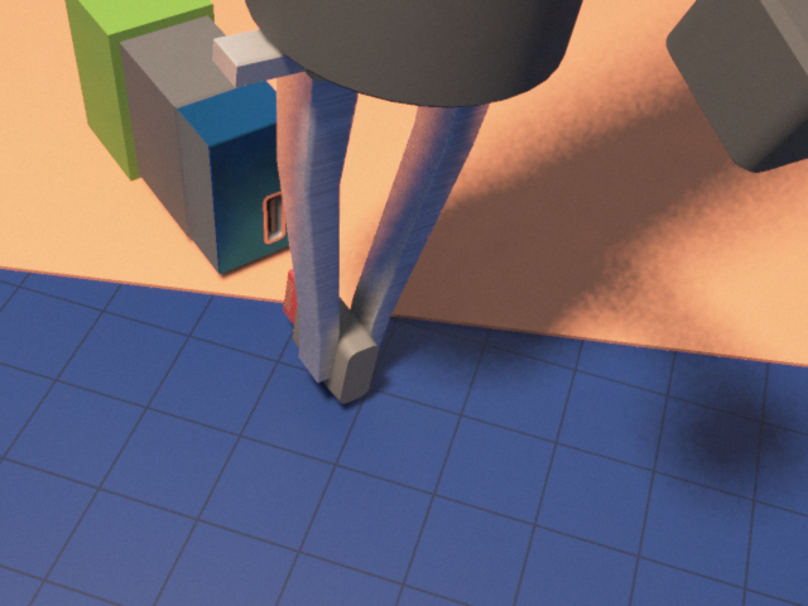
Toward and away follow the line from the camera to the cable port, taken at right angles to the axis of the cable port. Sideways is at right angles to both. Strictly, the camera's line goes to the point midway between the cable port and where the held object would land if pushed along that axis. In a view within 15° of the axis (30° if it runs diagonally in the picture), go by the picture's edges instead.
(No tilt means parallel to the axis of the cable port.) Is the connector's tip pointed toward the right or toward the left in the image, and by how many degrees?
Toward the right, 2°

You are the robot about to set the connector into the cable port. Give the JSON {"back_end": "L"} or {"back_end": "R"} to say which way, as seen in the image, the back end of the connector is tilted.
{"back_end": "L"}

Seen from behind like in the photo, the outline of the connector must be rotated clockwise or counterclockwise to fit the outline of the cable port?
counterclockwise

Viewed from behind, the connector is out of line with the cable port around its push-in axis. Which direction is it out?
Clockwise

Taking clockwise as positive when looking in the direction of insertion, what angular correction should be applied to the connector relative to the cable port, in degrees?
-6°

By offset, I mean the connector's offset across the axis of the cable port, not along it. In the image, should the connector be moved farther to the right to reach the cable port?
Yes
